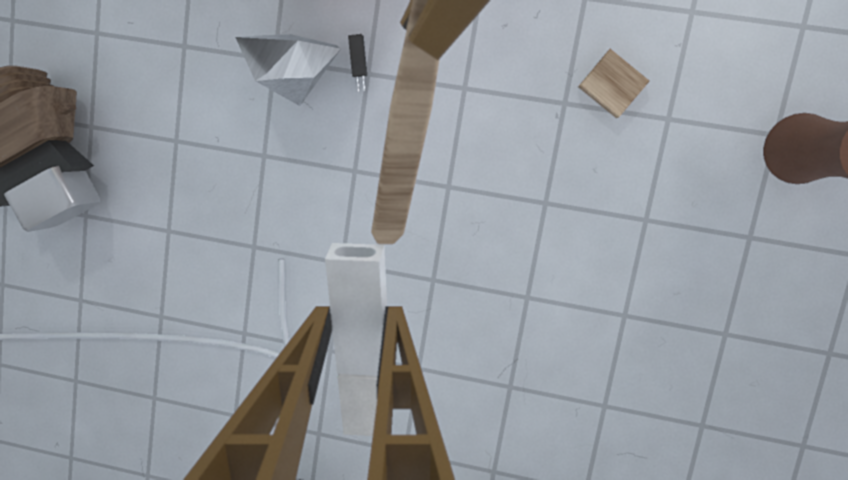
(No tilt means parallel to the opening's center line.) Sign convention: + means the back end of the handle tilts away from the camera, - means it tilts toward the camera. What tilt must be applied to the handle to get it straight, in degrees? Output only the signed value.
+24.0
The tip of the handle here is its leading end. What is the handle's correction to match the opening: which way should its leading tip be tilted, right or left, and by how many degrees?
Right, 7.3 degrees
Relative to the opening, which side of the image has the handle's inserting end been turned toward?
Left
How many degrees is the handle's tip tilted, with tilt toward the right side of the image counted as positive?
-7.3°
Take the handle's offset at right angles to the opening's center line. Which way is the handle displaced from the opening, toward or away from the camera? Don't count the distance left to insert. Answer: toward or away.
away
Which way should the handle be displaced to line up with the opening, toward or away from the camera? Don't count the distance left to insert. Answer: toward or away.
toward
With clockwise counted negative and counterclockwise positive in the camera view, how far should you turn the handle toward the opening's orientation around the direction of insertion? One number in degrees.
-14.7°
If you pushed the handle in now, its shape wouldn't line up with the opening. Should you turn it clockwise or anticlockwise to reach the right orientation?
Turn it clockwise.
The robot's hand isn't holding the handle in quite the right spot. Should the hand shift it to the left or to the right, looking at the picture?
It should shift it to the left.
